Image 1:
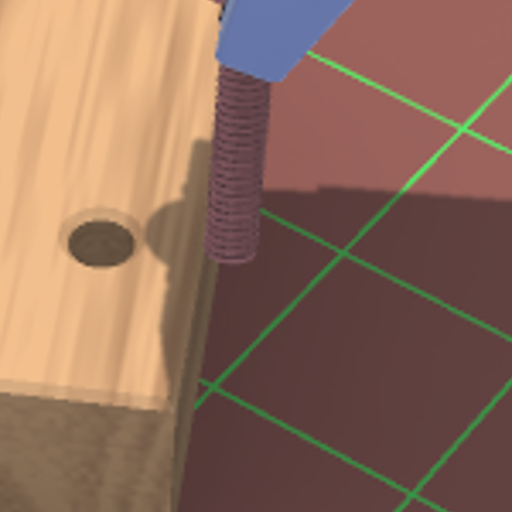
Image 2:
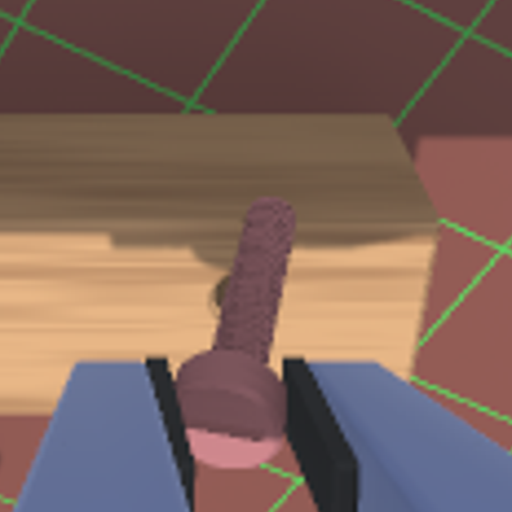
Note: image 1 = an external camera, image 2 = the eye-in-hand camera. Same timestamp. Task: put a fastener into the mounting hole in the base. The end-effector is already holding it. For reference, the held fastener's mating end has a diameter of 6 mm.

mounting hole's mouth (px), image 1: x=101, y=237
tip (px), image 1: x=230, y=252
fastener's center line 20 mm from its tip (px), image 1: x=244, y=86
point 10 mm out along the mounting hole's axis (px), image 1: x=103, y=171
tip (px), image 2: x=272, y=215
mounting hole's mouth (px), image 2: x=244, y=299
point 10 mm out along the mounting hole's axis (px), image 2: x=257, y=353
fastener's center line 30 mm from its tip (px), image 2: x=232, y=385
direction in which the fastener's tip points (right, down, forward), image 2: [0.29, -0.45, 0.84]
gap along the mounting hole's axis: 1.8 mm
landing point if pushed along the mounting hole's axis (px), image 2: x=269, y=206
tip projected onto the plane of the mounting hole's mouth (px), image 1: x=229, y=264
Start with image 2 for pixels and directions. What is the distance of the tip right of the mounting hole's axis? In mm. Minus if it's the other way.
5.8
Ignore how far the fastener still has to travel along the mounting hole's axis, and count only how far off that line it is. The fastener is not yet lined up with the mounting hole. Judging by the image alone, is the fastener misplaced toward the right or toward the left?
Toward the right
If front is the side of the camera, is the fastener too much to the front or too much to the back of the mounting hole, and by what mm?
Too much to the front, 13.2 mm.
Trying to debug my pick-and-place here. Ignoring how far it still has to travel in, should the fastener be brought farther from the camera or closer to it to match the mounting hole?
Farther
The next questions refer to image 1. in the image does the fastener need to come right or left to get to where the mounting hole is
left
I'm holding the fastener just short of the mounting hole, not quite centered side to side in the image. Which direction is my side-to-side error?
Rightward.
